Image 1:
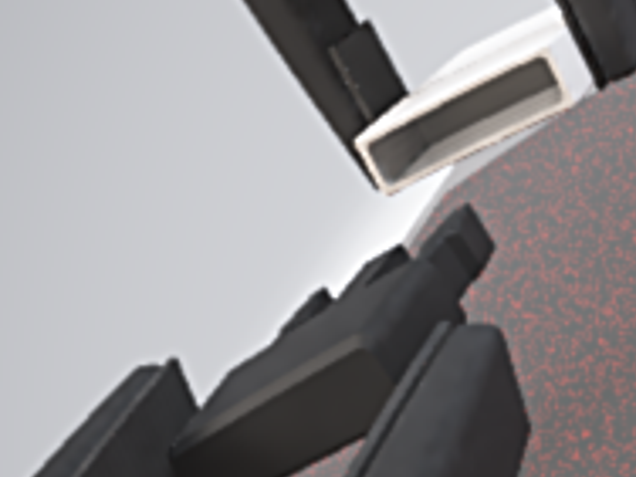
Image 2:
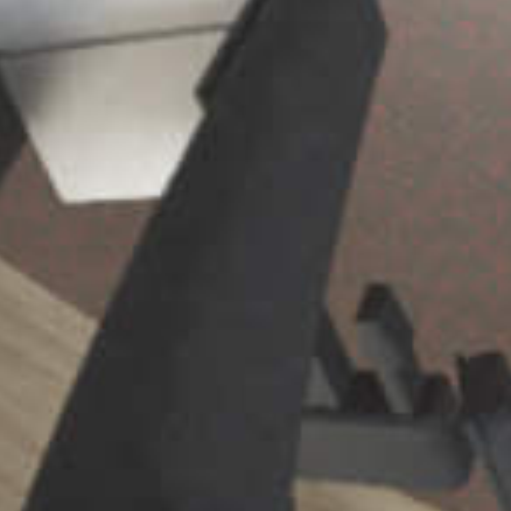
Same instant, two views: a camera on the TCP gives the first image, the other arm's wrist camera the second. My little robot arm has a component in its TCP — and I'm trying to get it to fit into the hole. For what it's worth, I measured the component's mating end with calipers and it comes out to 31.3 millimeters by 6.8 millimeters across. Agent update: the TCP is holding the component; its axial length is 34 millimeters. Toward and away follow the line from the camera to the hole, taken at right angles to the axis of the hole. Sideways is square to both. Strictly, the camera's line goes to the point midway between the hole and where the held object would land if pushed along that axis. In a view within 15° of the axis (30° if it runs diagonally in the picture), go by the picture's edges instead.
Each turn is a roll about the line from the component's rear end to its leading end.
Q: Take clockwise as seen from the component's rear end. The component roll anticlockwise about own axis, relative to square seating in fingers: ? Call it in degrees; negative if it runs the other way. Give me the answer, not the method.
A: 19
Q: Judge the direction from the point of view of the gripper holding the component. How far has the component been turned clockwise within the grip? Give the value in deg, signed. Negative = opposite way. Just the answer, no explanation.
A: -19
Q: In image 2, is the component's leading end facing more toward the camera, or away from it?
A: Toward
